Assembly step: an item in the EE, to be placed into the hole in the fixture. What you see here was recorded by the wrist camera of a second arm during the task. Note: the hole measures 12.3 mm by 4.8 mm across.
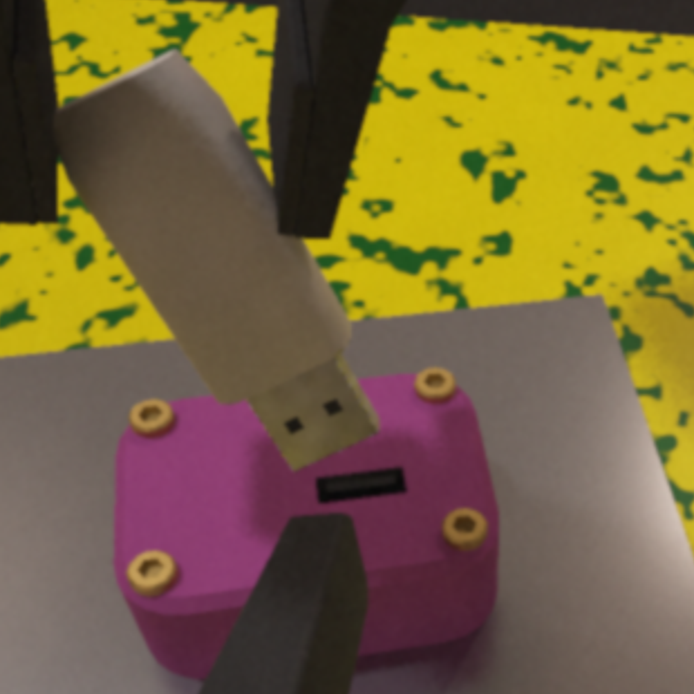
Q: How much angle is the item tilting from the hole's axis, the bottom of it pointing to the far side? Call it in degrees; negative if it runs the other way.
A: -25
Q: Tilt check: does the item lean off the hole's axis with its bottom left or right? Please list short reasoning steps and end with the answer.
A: Bottom at (337, 445)
30 mm back along its center line: (204, 232)
If it were straight, that would be at (308, 260)
The difference has a component of 104.9 px left
At about 9.56 px/mm, that's 104.9 / 9.56 = 11.0 mm
Its back end leans asin(11.0 / 30) = 22° that way, so its bottom points right
So: right
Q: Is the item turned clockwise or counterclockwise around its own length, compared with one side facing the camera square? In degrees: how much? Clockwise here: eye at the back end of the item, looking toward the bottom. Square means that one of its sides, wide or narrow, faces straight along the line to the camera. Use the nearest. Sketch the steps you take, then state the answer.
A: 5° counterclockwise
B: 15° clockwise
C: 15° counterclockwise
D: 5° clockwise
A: Across its bottom, its midline runs from (294, 465) to (380, 425)
Square to the camera, that would run from (295, 470) to (378, 420)
So it's rolled about 15° clockwise
So: B
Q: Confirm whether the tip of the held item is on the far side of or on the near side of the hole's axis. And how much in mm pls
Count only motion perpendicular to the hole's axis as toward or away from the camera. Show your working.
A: Bottom at (337, 445), hole at (361, 485)
Gap along the axis ≈ 15.1 mm
Pushed straight in, it lands at (348, 516)
Its miss has a component of 29.0 px to the near side
Scale that way ≈ 5.77 px/mm
Offset = 29.0 / 5.77 = 5.0 mm
So: 5.0 mm to the near side
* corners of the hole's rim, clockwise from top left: (314, 477), (403, 466), (407, 492), (317, 504)
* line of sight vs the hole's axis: 38°
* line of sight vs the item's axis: 67°
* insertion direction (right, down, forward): [-0.06, 0.60, 0.80]
